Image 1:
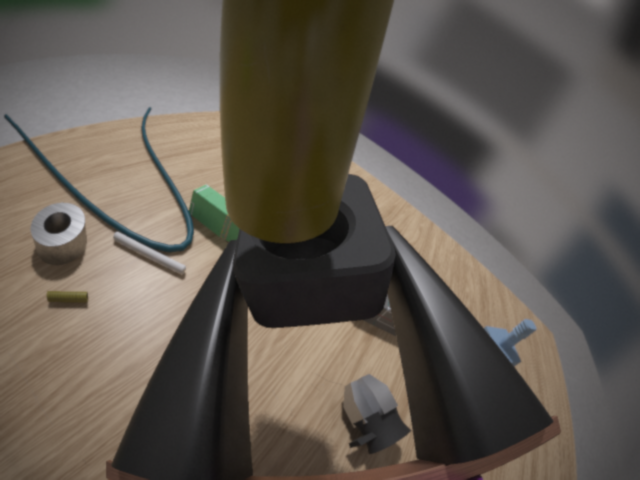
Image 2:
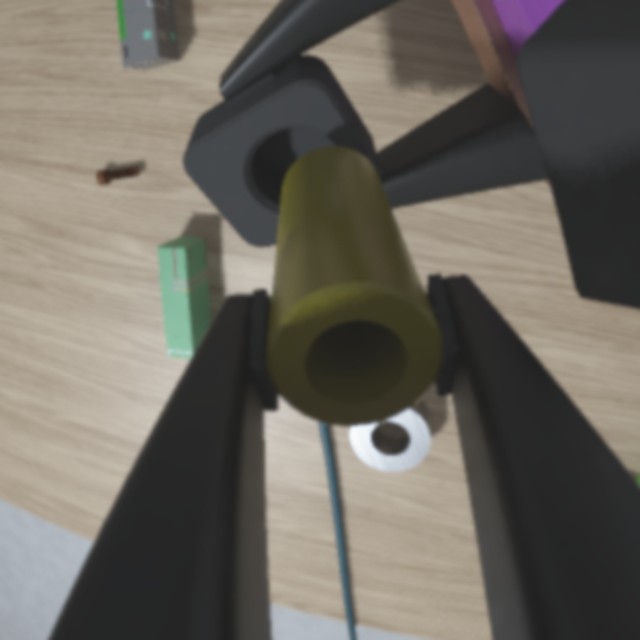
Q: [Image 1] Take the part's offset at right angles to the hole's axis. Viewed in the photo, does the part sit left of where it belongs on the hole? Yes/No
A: Yes
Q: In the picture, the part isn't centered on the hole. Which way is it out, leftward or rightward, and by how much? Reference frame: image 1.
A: Leftward, 4.5 mm
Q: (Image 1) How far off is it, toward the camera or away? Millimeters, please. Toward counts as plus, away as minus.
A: +8.7 mm
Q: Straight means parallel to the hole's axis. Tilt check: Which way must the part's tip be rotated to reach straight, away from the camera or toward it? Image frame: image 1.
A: The tip must be rotated 8° toward the camera.
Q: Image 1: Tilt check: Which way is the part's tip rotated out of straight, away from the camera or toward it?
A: The tip is rotated 8° away from the camera.
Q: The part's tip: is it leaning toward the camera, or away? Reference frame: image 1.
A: away
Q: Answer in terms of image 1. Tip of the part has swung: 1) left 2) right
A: 1
